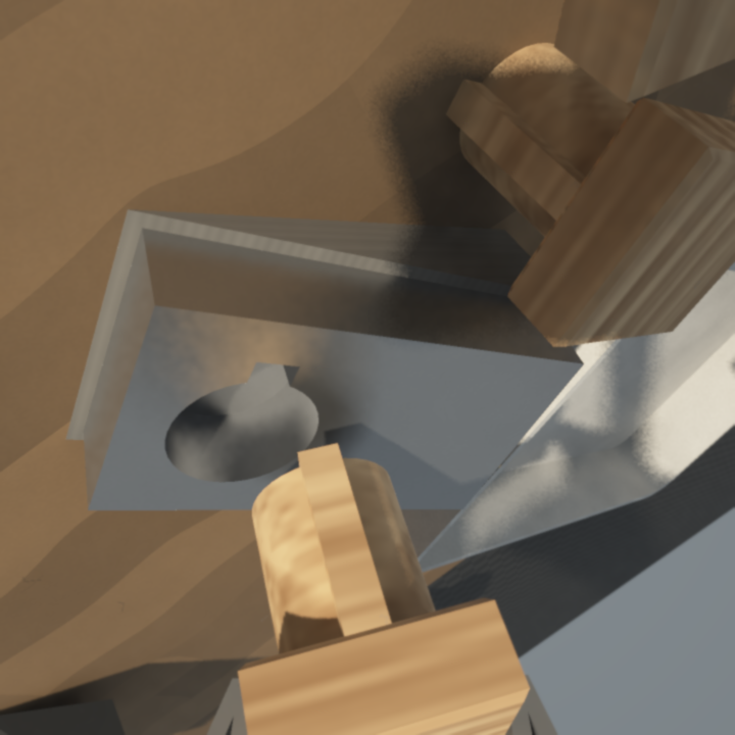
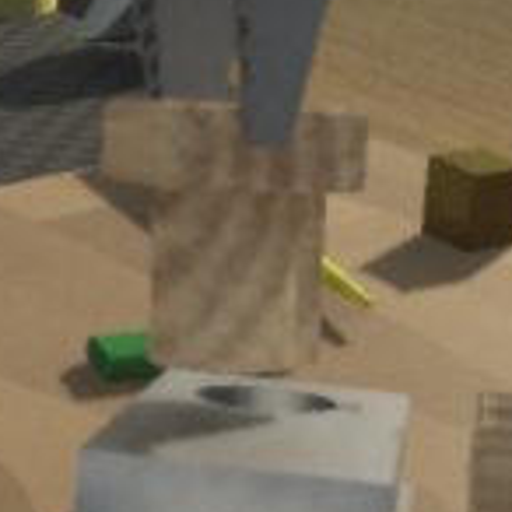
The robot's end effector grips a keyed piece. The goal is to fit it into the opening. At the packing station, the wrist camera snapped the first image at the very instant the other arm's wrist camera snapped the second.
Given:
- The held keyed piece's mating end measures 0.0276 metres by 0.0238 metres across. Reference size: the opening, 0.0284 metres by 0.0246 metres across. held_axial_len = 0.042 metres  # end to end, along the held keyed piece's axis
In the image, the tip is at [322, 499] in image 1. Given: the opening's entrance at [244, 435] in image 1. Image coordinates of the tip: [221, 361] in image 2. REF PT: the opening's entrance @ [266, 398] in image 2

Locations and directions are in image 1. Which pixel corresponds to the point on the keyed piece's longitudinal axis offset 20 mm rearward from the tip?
[352, 612]

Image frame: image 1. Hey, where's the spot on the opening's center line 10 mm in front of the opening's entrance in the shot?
[256, 486]

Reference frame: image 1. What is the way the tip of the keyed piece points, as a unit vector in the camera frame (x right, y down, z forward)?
[-0.27, -0.74, 0.62]

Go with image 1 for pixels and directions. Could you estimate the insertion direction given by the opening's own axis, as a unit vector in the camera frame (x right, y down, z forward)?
[-0.30, -0.71, 0.64]

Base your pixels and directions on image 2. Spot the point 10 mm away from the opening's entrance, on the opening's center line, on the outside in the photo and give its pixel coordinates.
[271, 340]

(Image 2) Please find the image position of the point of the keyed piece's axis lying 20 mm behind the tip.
[226, 238]

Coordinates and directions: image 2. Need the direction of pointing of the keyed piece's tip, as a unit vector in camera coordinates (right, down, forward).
[-0.04, 0.99, 0.15]

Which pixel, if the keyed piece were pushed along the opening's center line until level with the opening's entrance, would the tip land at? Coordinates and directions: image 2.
[217, 408]

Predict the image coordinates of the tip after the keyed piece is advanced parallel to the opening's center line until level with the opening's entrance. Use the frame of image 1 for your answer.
[311, 463]

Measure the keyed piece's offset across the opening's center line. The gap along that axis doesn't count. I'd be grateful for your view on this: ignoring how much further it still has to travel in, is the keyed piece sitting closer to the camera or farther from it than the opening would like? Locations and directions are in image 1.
farther

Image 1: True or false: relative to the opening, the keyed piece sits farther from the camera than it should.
True

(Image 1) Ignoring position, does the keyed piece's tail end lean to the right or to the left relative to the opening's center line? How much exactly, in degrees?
1.9 degrees left

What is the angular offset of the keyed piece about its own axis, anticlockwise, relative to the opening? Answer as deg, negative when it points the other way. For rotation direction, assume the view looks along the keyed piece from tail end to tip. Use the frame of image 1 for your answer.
26.4

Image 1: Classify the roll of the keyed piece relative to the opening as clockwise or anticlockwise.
anticlockwise

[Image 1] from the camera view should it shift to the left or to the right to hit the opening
to the left

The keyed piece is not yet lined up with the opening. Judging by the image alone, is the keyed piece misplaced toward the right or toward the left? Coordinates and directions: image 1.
Toward the right

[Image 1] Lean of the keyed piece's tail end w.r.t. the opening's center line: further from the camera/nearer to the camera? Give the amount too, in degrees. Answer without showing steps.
2.2 degrees further
